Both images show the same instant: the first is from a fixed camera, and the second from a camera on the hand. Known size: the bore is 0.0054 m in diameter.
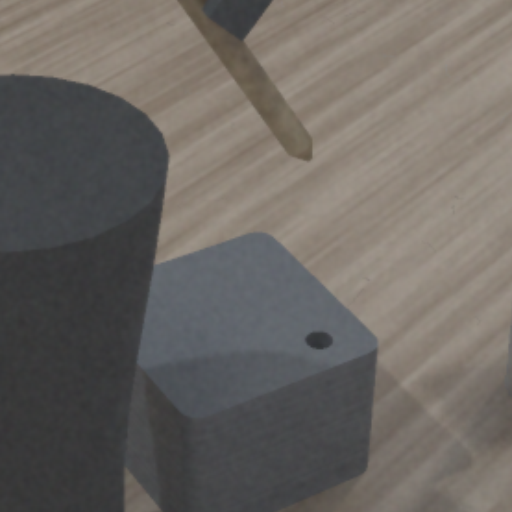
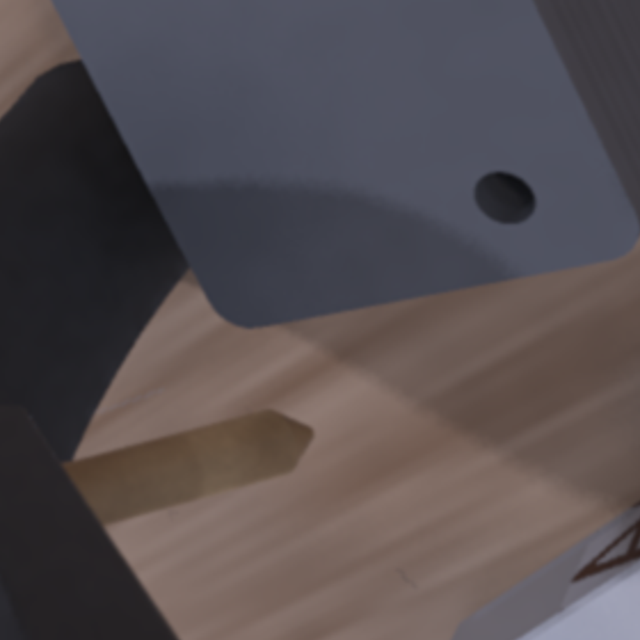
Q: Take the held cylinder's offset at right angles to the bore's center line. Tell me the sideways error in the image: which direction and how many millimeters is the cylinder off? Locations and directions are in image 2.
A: Left, 3.4 mm
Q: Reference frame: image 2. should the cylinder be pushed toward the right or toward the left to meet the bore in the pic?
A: toward the right
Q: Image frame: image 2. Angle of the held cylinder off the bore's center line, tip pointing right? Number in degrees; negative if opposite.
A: 34
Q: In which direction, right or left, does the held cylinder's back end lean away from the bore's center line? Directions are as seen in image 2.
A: left
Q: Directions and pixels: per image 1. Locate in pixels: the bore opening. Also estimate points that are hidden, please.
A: [319, 340]
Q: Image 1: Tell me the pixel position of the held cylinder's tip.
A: [309, 159]
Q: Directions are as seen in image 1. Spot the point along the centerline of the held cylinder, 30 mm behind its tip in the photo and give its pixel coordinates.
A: [212, 23]
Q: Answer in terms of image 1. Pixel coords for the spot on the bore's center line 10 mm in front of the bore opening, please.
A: [321, 299]
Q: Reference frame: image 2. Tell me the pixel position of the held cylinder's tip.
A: [310, 432]
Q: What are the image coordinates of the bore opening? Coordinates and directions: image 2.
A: [504, 198]
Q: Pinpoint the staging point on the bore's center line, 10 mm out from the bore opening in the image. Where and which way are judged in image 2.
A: [471, 254]
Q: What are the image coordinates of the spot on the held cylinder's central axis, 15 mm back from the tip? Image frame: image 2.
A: [144, 478]
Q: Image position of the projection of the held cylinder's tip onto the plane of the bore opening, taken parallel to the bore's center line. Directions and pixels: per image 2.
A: [468, 181]
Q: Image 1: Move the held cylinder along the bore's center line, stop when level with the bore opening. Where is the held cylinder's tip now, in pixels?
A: [301, 337]
